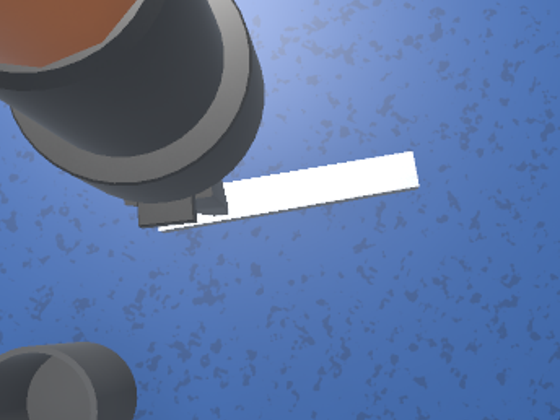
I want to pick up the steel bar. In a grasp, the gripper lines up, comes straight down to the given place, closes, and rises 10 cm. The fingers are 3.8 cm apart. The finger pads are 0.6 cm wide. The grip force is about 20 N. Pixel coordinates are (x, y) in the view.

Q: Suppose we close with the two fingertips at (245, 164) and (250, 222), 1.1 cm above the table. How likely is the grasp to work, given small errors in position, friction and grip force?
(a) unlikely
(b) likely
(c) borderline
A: c
